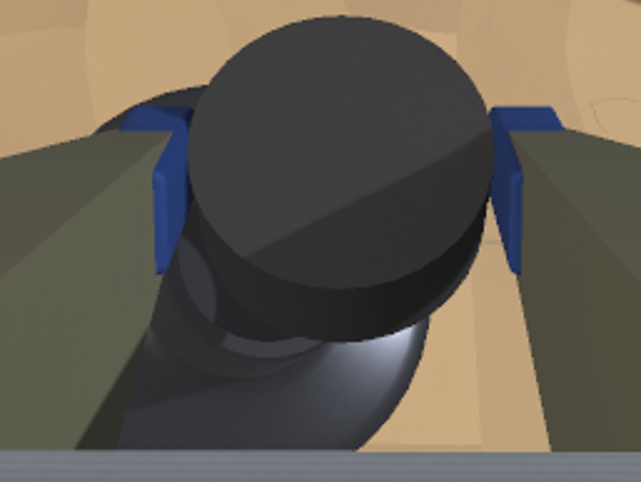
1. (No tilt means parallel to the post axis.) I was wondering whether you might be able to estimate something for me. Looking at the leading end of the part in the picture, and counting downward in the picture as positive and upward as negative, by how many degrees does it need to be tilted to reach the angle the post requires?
-13°
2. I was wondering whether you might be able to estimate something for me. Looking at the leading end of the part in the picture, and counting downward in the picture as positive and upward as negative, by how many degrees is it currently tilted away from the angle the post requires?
+13°
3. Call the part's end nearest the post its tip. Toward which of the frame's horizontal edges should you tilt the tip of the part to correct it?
Toward the top edge
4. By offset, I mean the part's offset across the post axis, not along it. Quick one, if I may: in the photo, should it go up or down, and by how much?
Down, 0.9 mm
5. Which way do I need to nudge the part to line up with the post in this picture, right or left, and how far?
Left, 4.1 mm
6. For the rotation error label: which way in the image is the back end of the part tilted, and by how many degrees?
Left, 14°
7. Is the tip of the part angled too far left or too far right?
Too far right
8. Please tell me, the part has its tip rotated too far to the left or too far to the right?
Too far to the right.
